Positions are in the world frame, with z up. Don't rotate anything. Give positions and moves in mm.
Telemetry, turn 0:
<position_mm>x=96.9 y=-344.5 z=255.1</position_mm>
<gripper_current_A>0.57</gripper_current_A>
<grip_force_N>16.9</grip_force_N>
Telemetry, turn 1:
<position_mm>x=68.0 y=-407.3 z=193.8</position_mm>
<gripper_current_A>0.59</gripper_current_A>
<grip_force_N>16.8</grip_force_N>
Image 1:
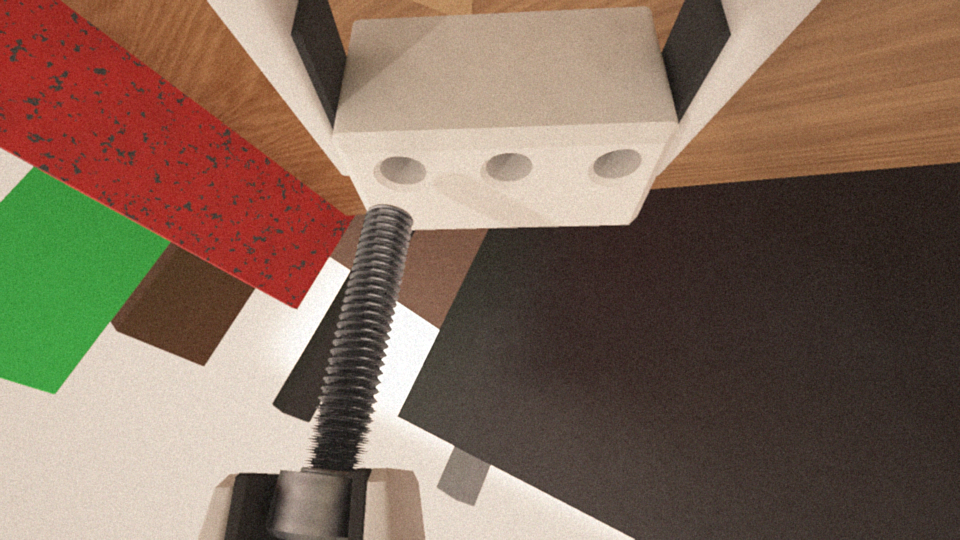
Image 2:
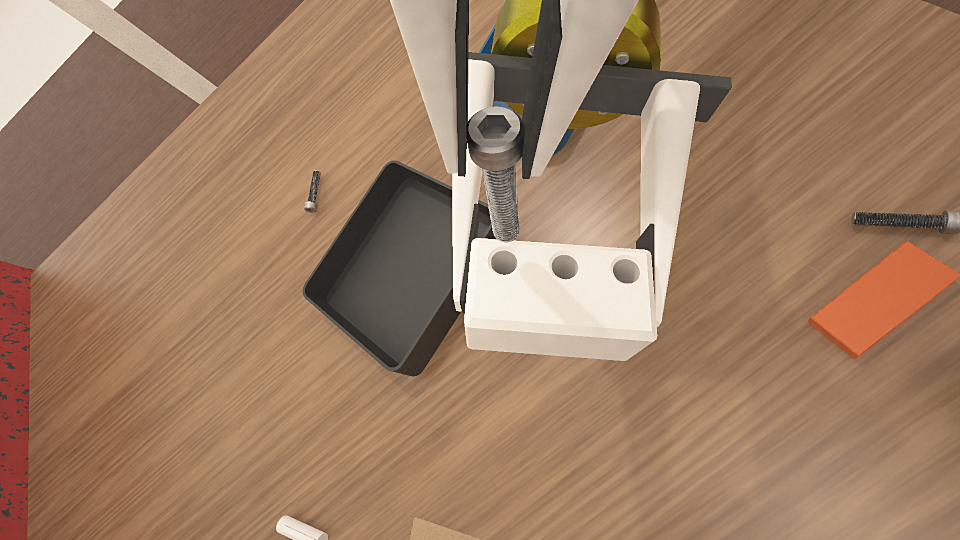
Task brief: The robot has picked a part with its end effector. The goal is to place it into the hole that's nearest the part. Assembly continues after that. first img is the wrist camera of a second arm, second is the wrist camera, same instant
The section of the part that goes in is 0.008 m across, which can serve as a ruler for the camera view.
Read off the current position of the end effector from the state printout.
x=68.0 y=-407.3 z=193.8
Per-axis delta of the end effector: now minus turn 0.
x=-28.9 y=-62.8 z=-61.3
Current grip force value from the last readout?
16.8 N
